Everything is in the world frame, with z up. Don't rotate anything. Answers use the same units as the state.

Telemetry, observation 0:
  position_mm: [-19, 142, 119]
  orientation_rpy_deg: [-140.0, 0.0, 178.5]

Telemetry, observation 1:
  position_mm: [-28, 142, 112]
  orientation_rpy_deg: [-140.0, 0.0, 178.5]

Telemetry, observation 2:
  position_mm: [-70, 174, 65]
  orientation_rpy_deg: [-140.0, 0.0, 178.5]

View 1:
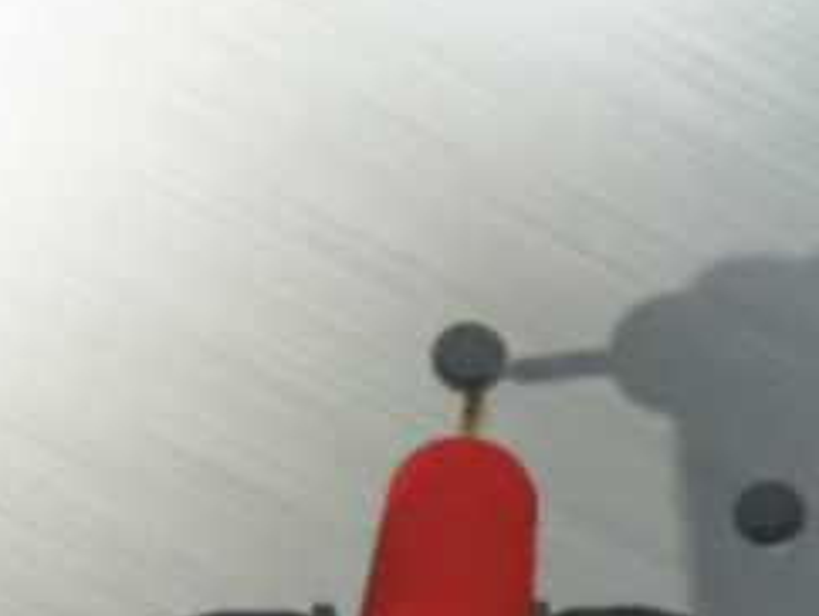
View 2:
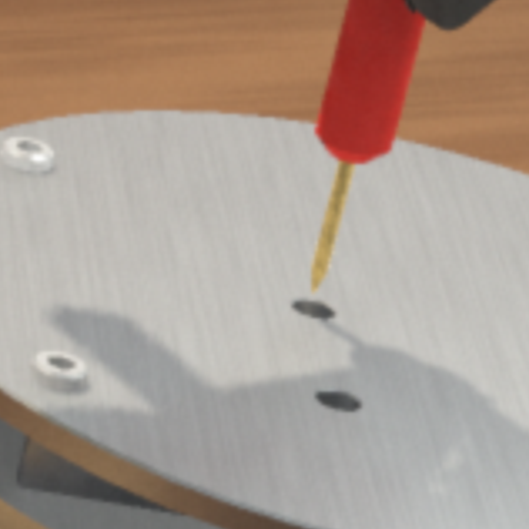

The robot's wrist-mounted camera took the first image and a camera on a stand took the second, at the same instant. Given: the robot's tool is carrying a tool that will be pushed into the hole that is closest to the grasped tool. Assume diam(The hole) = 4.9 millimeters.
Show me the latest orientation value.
[-140.0, 0.0, 178.5]
